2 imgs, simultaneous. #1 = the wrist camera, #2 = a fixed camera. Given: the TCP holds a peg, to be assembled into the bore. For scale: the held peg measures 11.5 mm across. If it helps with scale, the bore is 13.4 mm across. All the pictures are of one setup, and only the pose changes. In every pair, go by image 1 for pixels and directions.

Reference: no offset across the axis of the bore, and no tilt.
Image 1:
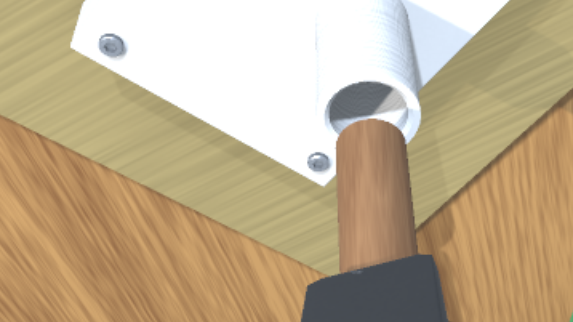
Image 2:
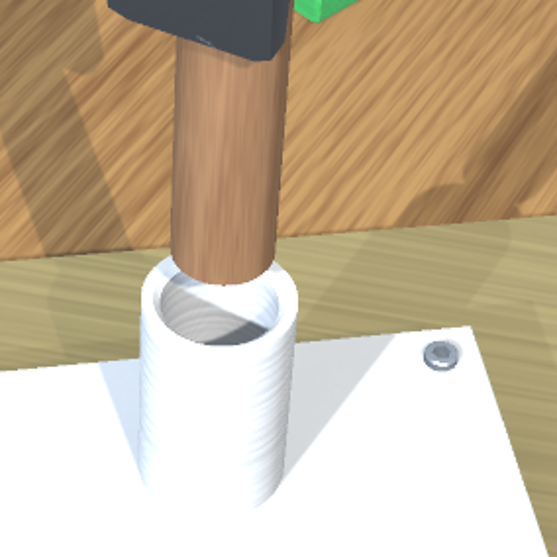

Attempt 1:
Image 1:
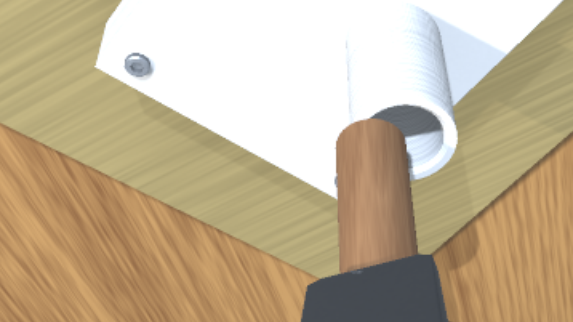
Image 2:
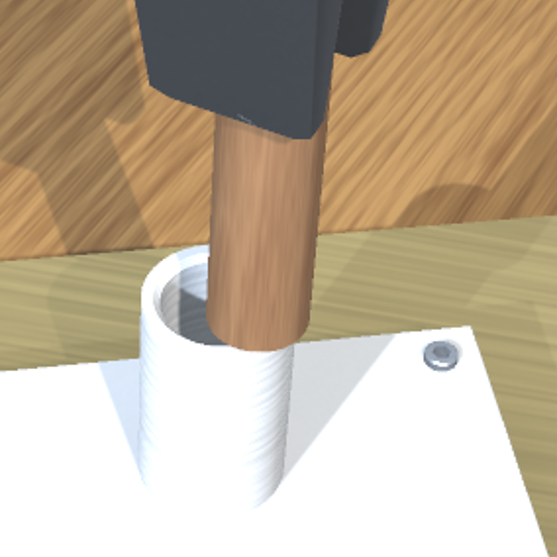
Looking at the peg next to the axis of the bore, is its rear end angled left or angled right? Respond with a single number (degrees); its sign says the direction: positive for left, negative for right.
0
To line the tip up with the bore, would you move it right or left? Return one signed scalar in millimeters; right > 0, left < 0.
6
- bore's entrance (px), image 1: (404, 141)
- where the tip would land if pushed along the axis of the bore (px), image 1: (370, 142)
